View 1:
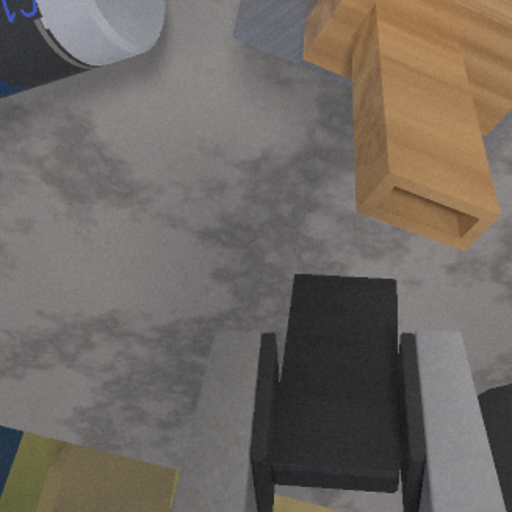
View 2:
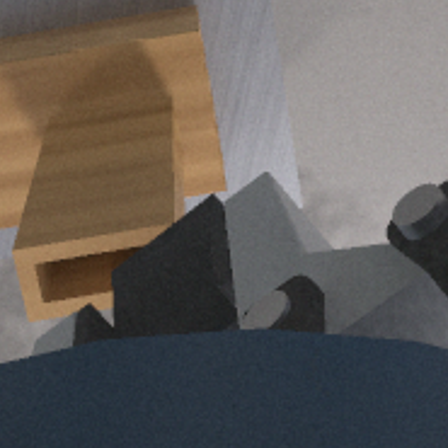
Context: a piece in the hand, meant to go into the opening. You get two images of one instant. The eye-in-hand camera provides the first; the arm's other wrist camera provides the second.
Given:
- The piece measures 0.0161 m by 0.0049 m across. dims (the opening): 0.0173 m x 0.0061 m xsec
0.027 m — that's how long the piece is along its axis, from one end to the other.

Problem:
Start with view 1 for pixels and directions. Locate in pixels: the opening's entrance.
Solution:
x=428, y=213
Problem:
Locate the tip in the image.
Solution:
x=345, y=283
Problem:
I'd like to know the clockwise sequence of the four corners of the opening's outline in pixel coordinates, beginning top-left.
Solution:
x=394, y=186, x=480, y=219, x=460, y=239, x=376, y=207
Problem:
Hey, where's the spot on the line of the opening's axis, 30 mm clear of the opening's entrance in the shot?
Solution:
x=454, y=401
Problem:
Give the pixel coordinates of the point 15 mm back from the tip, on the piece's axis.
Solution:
x=340, y=381
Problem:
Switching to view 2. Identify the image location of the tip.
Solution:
x=174, y=243
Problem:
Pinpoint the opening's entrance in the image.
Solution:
x=101, y=273
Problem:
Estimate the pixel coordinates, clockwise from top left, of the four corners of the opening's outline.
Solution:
x=34, y=264, x=159, y=242, x=167, y=282, x=43, y=303
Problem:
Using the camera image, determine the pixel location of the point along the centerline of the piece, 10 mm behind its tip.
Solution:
x=180, y=284
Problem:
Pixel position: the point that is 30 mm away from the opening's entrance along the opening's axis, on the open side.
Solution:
x=84, y=414
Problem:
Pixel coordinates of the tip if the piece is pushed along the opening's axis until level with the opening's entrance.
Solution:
x=173, y=201
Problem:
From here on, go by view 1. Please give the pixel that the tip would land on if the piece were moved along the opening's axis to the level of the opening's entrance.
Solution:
x=344, y=221
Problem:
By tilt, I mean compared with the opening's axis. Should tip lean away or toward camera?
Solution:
toward
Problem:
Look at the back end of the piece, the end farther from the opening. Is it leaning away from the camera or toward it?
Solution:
Toward it
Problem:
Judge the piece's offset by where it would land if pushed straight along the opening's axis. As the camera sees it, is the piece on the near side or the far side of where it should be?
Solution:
the far side
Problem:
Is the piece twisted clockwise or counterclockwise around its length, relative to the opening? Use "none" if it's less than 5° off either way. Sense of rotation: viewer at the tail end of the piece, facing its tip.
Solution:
counterclockwise
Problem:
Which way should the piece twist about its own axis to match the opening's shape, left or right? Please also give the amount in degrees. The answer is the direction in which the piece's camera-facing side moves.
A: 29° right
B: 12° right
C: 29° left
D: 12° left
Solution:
A
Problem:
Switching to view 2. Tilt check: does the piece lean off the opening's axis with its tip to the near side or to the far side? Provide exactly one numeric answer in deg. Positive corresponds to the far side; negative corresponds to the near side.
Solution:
1
